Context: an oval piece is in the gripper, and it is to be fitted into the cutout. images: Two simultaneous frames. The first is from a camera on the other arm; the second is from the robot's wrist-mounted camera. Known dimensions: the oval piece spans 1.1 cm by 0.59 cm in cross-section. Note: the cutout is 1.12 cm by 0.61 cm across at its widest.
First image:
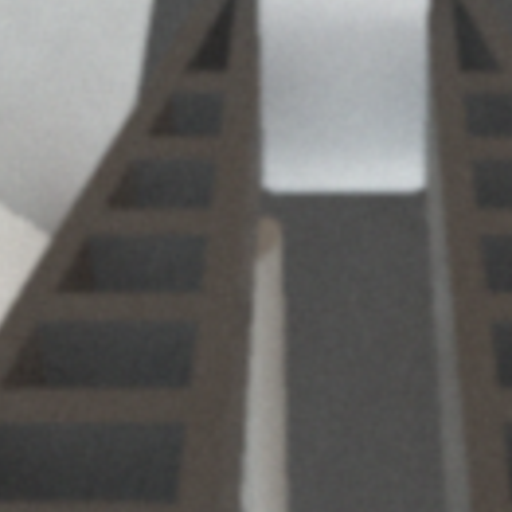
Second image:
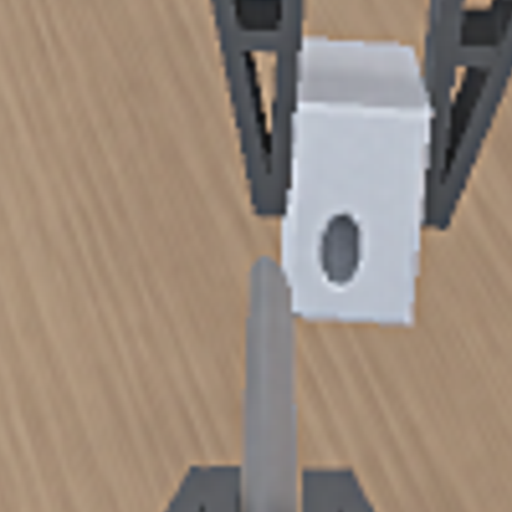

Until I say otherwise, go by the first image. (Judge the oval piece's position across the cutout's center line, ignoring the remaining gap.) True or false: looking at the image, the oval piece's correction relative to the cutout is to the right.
True
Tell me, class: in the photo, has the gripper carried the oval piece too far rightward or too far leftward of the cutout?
It has carried it too far leftward.
